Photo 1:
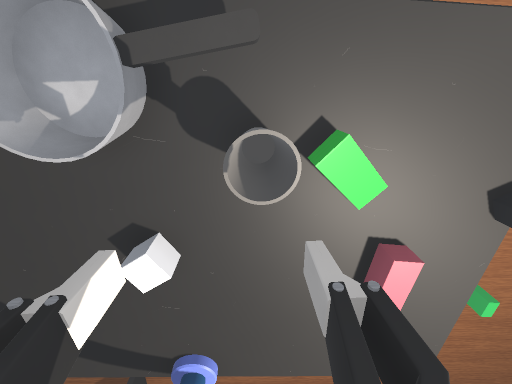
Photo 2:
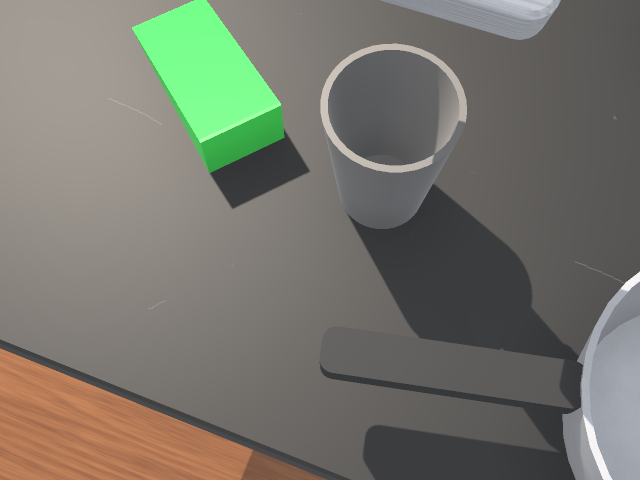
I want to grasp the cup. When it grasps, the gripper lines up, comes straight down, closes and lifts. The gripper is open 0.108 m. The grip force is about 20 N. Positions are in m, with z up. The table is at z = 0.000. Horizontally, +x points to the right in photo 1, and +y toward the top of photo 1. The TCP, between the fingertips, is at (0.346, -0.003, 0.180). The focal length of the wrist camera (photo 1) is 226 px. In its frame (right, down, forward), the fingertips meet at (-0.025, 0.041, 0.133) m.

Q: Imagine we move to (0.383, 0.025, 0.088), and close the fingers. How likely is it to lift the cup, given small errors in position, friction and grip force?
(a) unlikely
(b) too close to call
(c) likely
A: c

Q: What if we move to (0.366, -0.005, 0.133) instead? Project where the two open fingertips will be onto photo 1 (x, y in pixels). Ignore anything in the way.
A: (179, 226) and (316, 220)

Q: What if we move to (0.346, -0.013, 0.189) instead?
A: (116, 291) and (306, 282)

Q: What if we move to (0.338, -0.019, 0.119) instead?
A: (152, 232) and (277, 226)

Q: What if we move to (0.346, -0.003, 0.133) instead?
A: (152, 224) and (290, 218)
